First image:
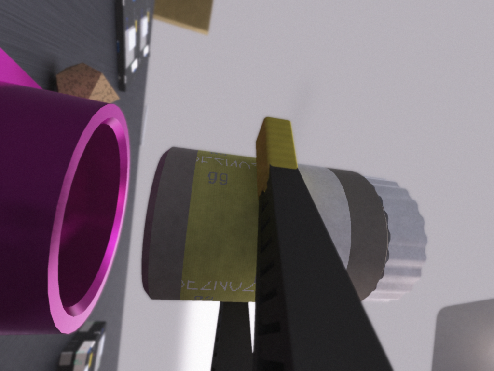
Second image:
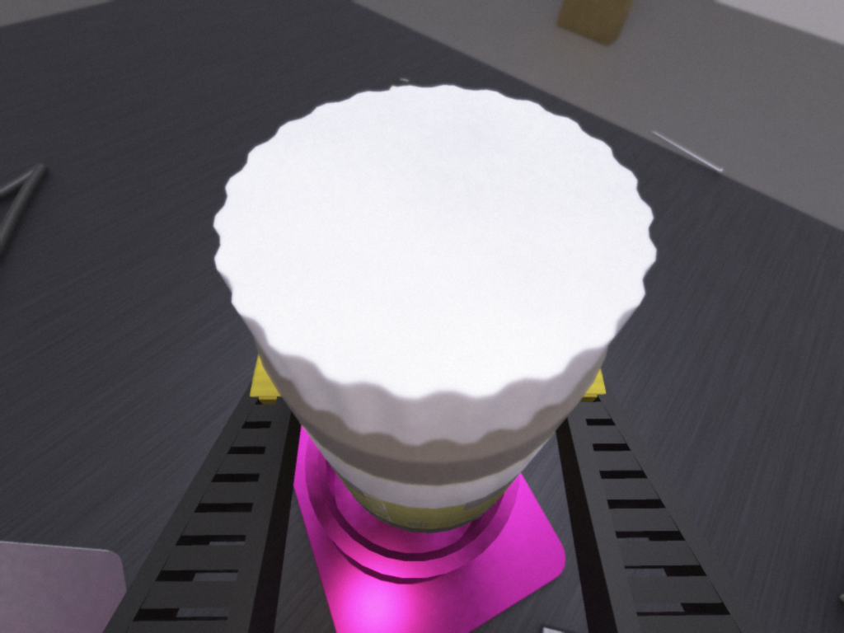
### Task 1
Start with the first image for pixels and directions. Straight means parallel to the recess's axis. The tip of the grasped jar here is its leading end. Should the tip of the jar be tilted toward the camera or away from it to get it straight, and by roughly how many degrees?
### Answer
Toward the camera, 5°
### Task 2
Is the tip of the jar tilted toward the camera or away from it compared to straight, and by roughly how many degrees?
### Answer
Away from the camera, 5°
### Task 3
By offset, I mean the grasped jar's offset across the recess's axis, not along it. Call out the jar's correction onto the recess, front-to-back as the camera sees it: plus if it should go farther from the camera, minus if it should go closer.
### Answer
-1.7 mm
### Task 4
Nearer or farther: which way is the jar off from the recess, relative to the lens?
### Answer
Farther
